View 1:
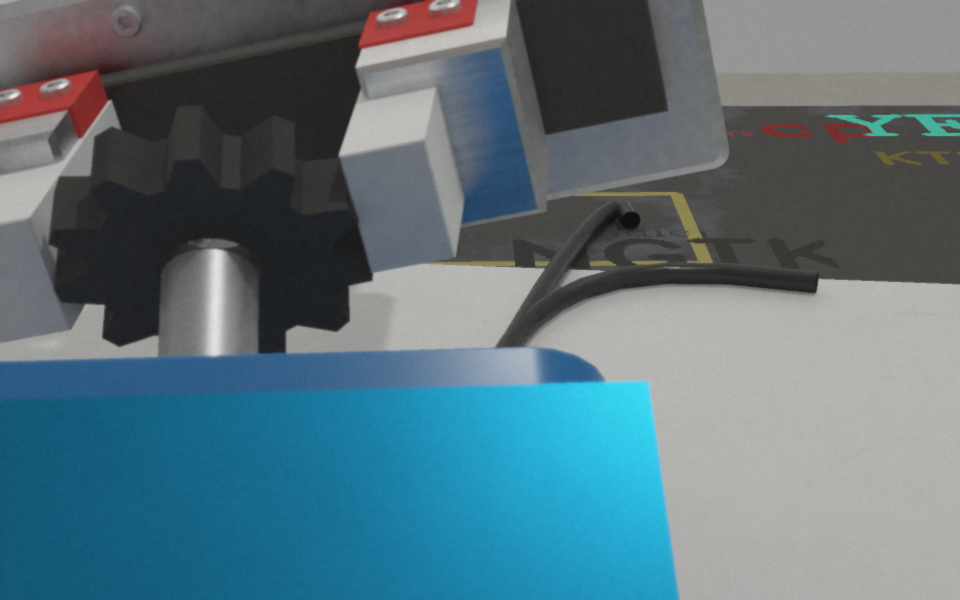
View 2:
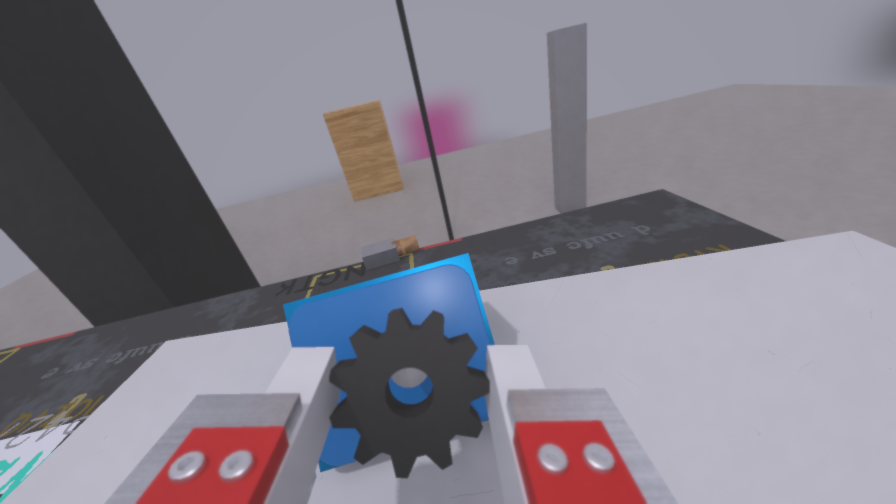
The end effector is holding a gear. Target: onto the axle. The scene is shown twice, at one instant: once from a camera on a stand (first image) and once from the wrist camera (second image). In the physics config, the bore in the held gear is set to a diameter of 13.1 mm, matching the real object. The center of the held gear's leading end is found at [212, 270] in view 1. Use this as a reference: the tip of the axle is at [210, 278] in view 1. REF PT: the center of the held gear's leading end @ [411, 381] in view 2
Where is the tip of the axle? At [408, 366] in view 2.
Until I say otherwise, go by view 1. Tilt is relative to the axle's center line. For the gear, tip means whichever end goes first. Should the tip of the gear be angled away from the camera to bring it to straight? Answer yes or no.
yes

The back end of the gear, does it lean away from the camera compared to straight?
Yes

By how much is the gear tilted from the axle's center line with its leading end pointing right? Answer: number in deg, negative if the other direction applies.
0

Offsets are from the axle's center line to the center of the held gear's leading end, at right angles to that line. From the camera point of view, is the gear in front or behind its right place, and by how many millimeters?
Behind, 3.6 mm

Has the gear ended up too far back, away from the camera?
Yes
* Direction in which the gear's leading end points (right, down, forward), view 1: [0.06, 0.78, -0.62]
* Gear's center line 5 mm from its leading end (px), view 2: [410, 387]
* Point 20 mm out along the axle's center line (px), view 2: [402, 384]
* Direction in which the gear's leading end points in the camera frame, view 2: [-0.04, 0.07, 1.00]
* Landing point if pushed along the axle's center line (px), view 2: [412, 377]
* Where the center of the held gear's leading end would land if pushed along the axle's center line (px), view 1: [211, 294]

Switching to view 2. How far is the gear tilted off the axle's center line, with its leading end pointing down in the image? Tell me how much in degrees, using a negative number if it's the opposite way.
-3
